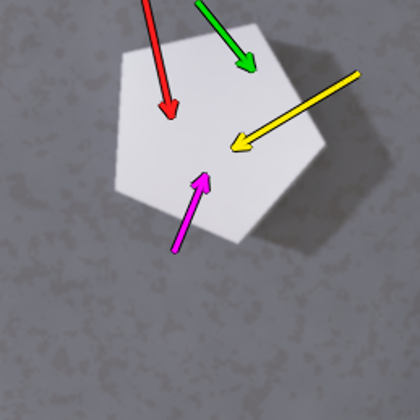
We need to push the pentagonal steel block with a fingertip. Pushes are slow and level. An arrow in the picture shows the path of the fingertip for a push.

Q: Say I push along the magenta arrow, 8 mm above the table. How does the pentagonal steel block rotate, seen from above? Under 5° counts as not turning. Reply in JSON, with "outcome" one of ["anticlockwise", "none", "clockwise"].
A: {"outcome": "none"}
